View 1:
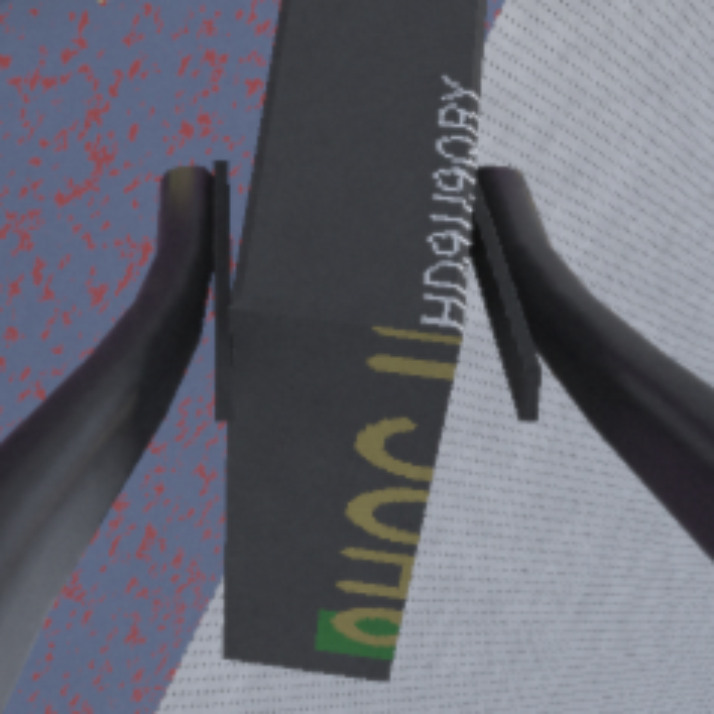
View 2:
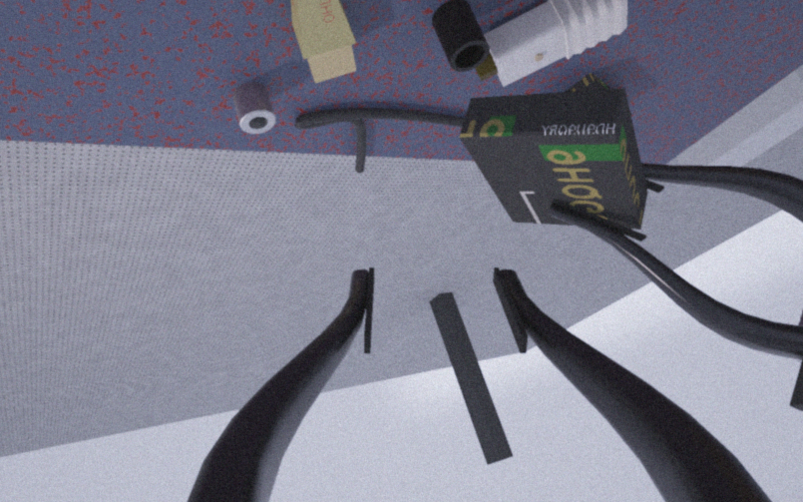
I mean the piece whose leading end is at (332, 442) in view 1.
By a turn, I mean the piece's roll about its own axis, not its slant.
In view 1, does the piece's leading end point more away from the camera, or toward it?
away

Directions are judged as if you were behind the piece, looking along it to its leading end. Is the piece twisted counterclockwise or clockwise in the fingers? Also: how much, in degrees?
8.5° clockwise
